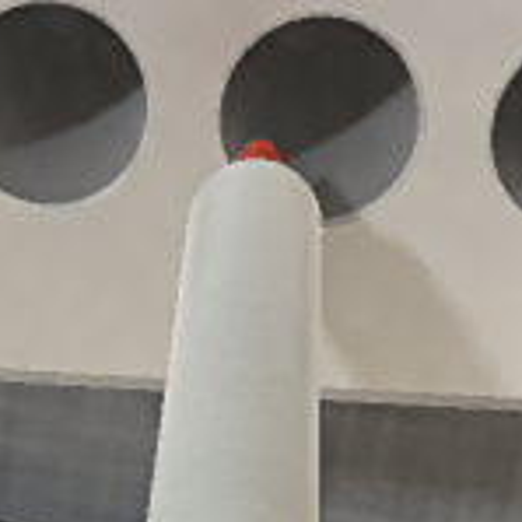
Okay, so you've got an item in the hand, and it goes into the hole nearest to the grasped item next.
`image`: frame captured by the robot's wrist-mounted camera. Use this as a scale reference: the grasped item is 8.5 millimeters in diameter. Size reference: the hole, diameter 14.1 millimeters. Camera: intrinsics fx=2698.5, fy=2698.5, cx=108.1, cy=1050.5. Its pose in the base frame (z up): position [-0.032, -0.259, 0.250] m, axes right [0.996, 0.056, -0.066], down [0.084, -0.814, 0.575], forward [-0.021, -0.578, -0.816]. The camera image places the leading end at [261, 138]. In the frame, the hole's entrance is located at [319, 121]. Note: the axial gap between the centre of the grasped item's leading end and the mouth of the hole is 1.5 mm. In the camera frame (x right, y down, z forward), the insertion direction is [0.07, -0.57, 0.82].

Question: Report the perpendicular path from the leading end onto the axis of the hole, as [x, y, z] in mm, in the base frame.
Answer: [3.9, 1.0, 0.0]
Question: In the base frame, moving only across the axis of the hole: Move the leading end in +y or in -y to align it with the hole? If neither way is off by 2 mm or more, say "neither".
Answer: neither
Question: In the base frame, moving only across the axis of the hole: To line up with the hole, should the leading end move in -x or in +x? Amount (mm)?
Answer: +x, 4 mm
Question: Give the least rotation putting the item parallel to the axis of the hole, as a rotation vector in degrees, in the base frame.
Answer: [0, 0, 0]
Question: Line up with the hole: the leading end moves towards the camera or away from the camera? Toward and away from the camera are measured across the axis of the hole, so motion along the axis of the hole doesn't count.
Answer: Towards
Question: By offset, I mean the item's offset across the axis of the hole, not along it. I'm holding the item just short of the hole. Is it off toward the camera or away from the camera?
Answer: It's off away from the camera.
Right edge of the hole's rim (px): [419, 123]
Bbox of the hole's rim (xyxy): [219, 18, 419, 221]
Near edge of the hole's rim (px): [323, 17]
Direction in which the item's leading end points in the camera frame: [0.07, -0.57, 0.82]
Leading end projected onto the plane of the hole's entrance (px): [261, 131]
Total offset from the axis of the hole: 4 mm
